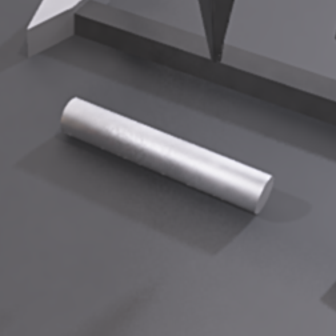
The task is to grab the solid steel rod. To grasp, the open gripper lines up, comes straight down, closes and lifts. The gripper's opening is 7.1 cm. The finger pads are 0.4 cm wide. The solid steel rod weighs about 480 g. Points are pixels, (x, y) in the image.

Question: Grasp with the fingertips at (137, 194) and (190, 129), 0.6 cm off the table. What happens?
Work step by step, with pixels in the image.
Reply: Way in: clear.
The fingers overlap it by 1.8 cm from their tips.
Width at the pads: 2.3 cm
Once gripped, the pads press on it head-on.
Weight: about 480 g
Center of mass: (162, 153), 0.2 cm horizontally from the middle of where it's gripped
The pads can hold that.
Answer: It's held firmly, and lifts cleanly.
